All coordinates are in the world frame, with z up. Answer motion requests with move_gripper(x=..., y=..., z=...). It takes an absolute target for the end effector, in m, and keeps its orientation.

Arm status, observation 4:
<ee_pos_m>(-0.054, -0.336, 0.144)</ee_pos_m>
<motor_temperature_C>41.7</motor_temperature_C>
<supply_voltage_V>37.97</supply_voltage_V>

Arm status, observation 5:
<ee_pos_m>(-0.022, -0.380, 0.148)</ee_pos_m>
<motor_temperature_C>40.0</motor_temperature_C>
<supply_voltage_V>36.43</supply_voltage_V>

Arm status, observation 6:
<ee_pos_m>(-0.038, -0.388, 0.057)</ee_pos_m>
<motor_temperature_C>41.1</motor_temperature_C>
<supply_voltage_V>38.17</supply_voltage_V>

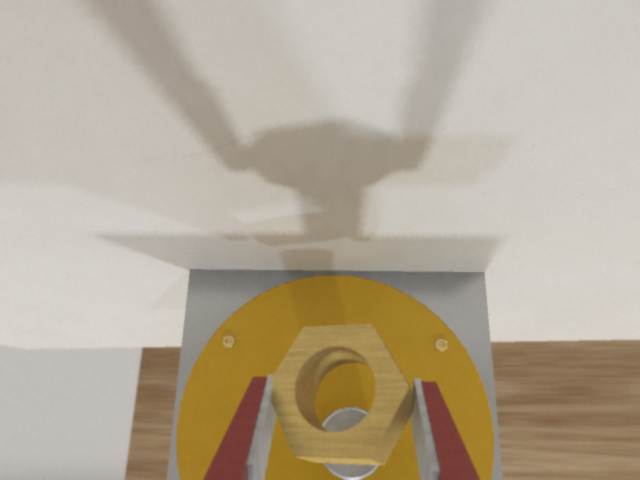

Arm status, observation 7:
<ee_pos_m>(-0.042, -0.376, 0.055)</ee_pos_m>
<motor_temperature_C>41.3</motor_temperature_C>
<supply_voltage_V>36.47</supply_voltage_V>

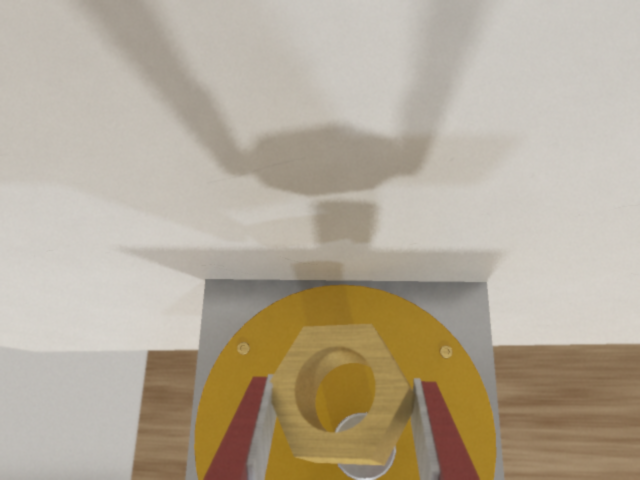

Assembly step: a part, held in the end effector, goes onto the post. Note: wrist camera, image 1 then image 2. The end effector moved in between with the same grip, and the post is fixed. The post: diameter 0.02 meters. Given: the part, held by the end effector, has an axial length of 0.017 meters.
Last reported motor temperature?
41.3 C
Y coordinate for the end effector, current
-0.376
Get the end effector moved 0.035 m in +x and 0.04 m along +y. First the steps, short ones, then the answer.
Now at (-0.042, -0.376, 0.055)
Move by (0.035, 0.040, 0.000)
x: -0.042 + 0.035 = -0.007
y: -0.376 + 0.040 = -0.336
z: 0.055 + 0.000 = 0.055
Answer: move_gripper(x=-0.007, y=-0.336, z=0.055)
